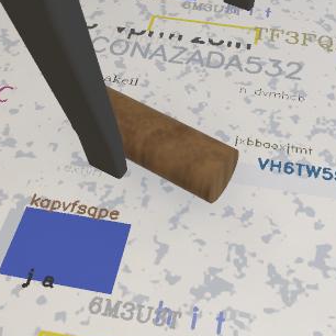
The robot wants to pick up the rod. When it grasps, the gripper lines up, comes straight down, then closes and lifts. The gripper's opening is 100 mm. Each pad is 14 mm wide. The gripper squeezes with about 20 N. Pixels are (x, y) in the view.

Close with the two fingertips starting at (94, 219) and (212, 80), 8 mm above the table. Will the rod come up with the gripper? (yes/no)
yes
